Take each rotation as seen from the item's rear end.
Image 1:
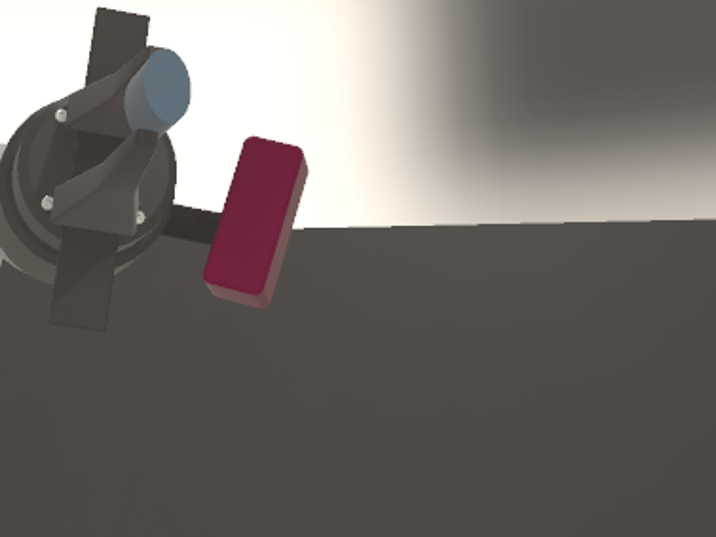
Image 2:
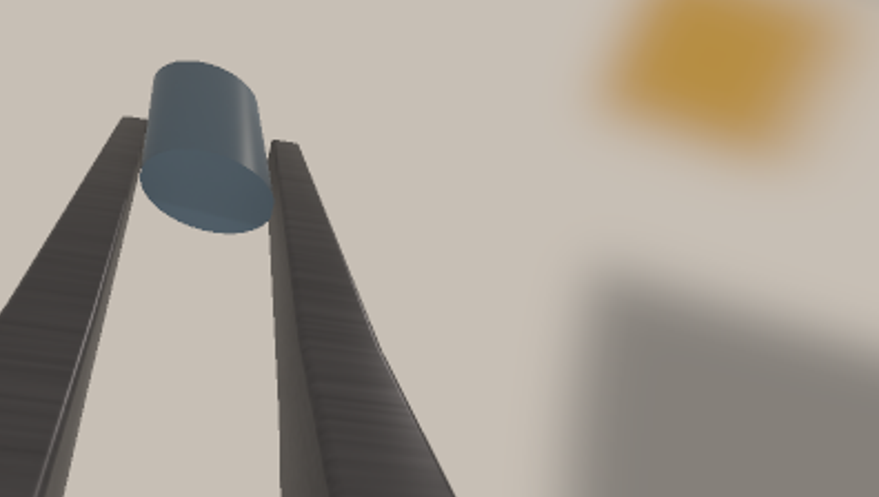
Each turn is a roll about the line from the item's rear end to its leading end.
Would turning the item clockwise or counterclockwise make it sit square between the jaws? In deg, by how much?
15 degrees counterclockwise

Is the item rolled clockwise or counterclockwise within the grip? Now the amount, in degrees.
15 degrees clockwise
